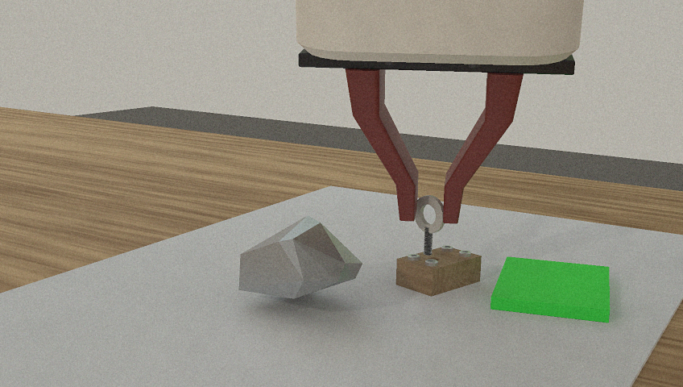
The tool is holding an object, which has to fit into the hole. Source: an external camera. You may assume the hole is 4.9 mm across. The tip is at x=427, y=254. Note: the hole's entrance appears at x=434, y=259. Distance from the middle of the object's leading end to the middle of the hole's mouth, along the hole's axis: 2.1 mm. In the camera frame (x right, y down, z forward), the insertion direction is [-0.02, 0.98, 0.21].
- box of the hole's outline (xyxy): [428, 257, 439, 260]
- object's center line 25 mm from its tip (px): x=430, y=201
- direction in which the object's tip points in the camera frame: [-0.02, 0.98, 0.21]
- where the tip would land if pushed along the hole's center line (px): x=427, y=258
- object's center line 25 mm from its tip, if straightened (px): x=430, y=201
